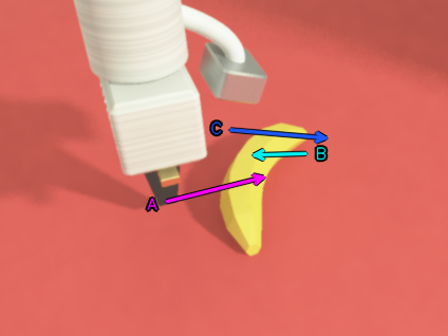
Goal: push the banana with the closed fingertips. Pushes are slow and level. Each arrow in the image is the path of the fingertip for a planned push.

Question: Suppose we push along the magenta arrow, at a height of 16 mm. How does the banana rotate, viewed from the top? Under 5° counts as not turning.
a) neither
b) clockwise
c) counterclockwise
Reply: c
